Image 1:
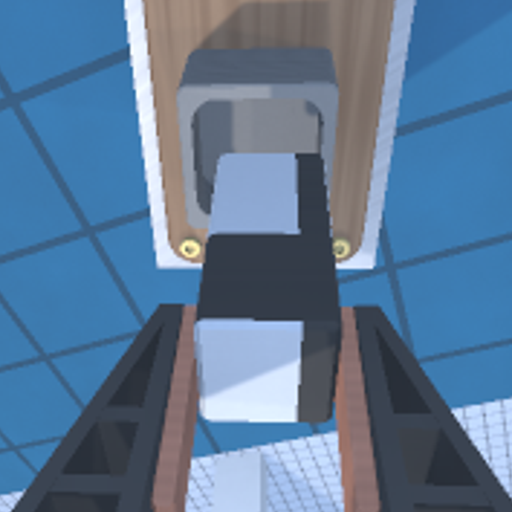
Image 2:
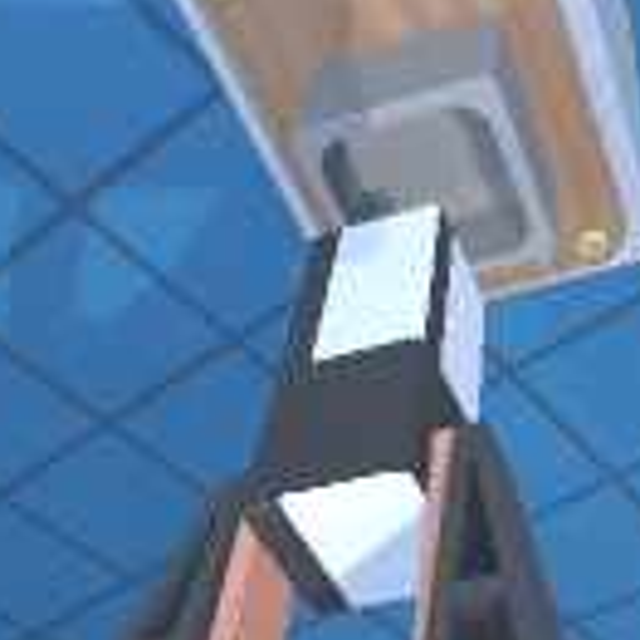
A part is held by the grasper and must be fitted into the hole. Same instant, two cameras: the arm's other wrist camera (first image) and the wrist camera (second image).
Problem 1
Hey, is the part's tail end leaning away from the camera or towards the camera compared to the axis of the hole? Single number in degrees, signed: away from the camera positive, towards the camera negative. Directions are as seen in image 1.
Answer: 0

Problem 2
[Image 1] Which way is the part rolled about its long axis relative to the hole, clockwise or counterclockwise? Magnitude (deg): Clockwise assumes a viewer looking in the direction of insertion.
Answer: 0°
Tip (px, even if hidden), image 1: (270, 199)
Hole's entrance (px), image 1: (256, 163)
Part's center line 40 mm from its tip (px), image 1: (267, 360)
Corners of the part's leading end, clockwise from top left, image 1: (222, 156), (319, 155), (313, 239), (225, 239)
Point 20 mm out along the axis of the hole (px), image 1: (253, 219)
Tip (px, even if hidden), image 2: (400, 272)
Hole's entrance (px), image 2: (427, 198)
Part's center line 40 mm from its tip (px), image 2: (361, 526)
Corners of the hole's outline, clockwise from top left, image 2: (308, 148), (481, 97), (538, 246), (380, 287)
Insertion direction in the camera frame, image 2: [0.01, -0.67, 0.75]
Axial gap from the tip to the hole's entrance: 14 mm
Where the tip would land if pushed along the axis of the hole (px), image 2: (410, 206)
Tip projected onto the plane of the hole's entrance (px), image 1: (270, 160)

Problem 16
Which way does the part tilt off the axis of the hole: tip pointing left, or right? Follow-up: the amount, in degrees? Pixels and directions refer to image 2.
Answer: 0°

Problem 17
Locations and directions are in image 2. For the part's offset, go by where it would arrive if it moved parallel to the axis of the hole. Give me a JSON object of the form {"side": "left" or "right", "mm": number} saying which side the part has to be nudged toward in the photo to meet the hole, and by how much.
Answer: {"side": "right", "mm": 2}

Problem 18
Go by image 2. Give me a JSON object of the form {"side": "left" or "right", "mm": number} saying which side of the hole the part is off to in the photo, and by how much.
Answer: {"side": "left", "mm": 2}
